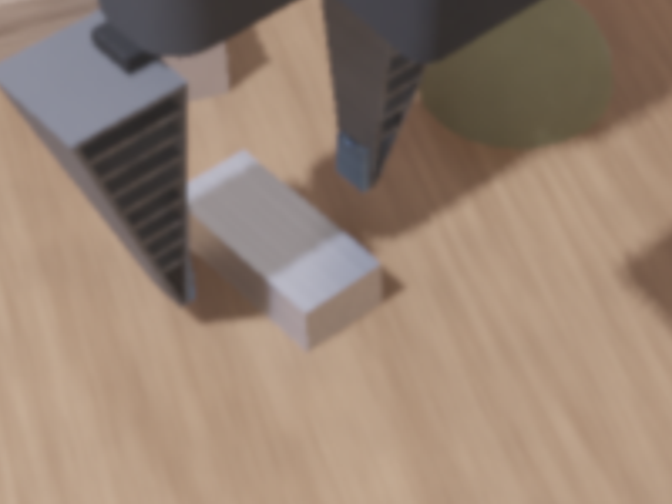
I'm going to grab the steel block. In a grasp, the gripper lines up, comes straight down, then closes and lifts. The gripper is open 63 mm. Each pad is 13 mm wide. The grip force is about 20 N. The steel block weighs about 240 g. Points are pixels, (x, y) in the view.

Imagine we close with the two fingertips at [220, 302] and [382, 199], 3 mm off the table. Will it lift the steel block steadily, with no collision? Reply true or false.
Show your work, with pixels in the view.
Way in: clear.
The fingers overlap it by 14 mm from their tips.
Width at the pads: 27 mm
Once gripped, the pads press on it head-on.
Weight: about 240 g
Center of mass: [274, 248], 2 mm horizontally from the middle of where it's gripped
The pads can hold that.
Answer: true
